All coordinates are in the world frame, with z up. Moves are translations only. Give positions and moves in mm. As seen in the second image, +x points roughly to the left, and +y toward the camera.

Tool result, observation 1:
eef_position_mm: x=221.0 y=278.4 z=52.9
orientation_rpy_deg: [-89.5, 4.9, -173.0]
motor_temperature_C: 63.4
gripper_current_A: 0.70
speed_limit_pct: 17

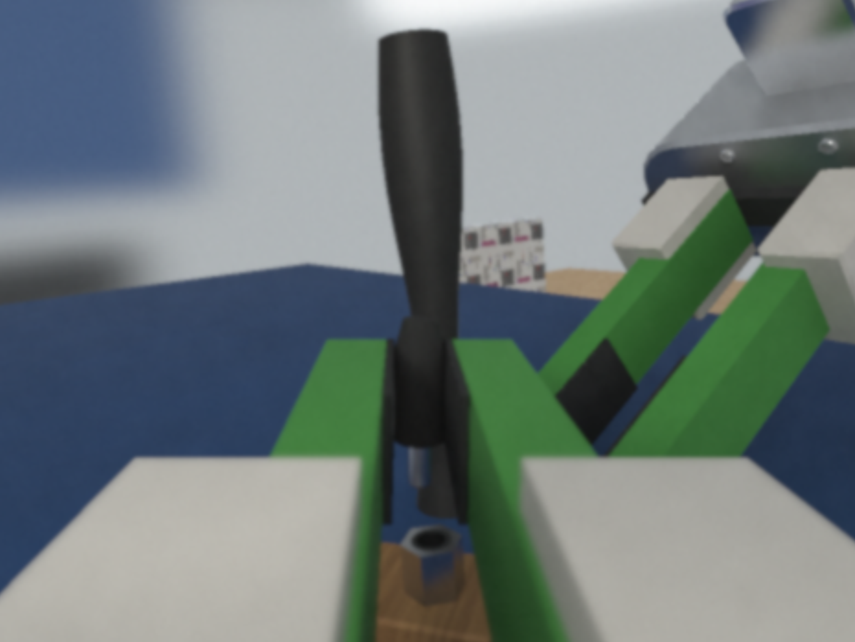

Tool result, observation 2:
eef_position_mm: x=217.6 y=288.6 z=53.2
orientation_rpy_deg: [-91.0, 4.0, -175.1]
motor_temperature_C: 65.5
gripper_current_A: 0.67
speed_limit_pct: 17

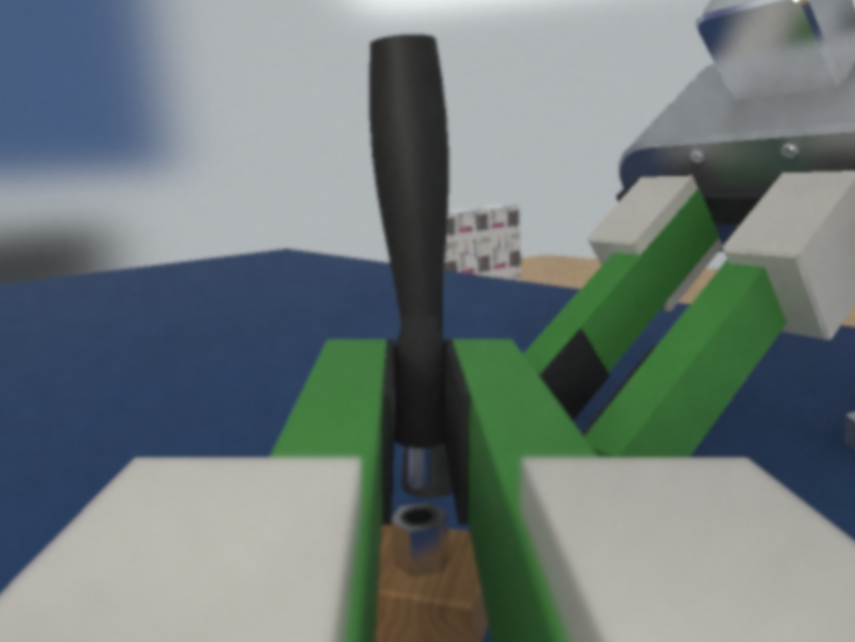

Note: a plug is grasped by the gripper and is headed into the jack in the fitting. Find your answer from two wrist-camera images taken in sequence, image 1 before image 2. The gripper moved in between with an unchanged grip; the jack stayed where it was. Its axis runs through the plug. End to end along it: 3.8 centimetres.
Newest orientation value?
[-91.0, 4.0, -175.1]
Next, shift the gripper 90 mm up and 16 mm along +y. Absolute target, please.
x=217.6 y=304.6 z=143.2
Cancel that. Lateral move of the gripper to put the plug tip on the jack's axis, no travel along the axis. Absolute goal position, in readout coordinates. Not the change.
x=218.1 y=288.9 z=53.2
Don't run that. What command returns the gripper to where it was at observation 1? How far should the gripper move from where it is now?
x=3.4 y=-10.2 z=-0.3
